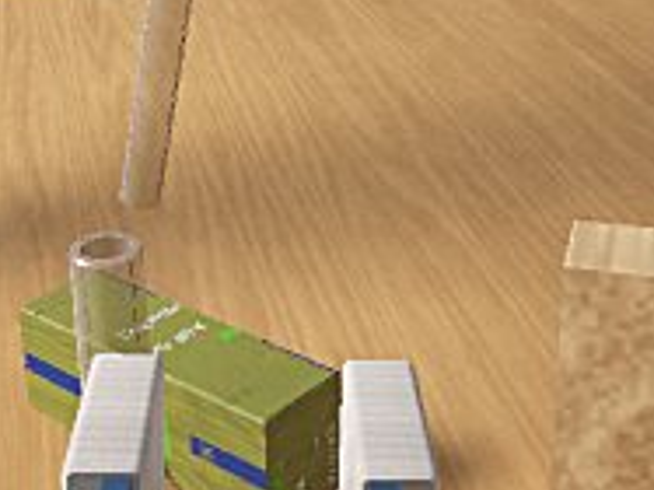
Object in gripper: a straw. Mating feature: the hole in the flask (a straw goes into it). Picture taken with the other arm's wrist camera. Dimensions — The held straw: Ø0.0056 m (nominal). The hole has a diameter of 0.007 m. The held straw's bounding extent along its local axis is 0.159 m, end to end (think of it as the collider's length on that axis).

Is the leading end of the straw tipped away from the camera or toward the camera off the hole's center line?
away
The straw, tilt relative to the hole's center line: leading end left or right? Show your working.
Leading end at [140, 197]
20 mm back along its center line: [158, 76]
If it were straight, that would be at [131, 62]
The difference has a component of 25.5 px right
At about 7.51 px/mm, that's 25.5 / 7.51 = 3.4 mm
Its back end leans asin(3.4 / 20) = 10° that way, so its leading end points left
So: left
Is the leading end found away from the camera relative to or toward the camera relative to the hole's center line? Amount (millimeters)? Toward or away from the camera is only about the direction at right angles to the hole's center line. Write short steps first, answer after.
Leading end at [140, 197], hole at [105, 247]
Gap along the axis ≈ 5.7 mm
Pushed straight in, it lands at [143, 233]
Its miss has a component of 10.8 px away from the camera
Scale that way ≈ 3.15 px/mm
Offset = 10.8 / 3.15 = 3.4 mm
So: away, 3.4 mm
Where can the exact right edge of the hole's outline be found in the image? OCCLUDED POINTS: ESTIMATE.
[130, 245]
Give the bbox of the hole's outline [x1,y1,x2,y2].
[80, 236, 130, 259]
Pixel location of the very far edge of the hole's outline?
[105, 236]
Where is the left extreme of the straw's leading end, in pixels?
[120, 196]
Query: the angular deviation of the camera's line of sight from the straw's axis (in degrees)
54°
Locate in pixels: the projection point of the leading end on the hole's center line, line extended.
[102, 210]
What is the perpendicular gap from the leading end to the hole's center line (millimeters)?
6.4 mm
